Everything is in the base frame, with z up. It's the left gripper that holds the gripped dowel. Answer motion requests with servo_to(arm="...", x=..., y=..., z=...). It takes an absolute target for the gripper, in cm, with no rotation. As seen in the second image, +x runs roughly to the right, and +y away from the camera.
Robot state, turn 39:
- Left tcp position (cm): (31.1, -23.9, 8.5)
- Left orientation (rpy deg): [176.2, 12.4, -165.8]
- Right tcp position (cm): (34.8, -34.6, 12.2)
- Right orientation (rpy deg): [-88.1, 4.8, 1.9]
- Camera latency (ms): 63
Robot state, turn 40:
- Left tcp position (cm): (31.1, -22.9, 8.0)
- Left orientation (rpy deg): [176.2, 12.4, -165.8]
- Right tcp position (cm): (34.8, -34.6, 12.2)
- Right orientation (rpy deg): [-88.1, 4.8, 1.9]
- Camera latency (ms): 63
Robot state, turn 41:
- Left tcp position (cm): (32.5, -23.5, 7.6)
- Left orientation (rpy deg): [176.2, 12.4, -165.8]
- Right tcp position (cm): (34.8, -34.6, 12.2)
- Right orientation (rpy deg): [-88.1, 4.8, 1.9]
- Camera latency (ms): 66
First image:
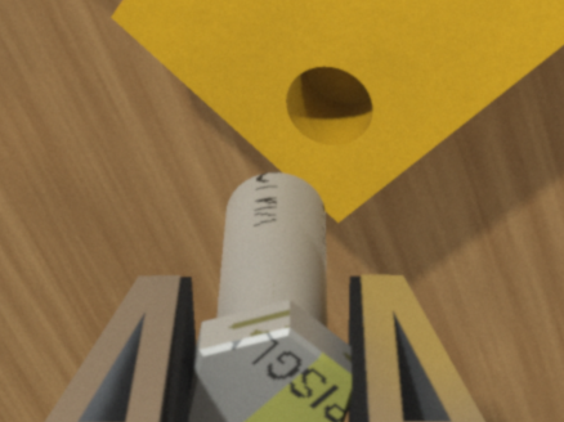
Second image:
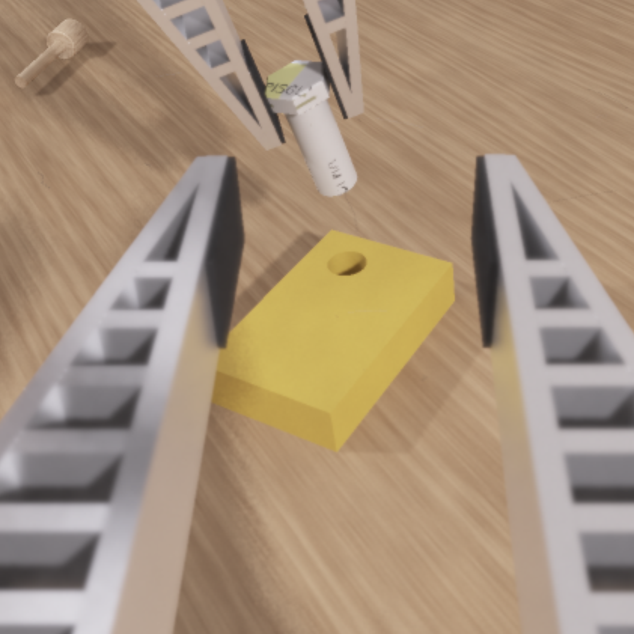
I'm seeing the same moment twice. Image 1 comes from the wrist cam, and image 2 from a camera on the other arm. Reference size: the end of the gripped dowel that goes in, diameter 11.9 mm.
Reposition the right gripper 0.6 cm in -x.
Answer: servo_to(arm="right", x=34.2, y=-34.6, z=12.2)
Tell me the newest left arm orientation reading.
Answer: [176.2, 12.4, -165.8]
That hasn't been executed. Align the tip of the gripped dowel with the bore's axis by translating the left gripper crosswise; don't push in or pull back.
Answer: servo_to(arm="left", x=32.4, y=-23.2, z=7.6)
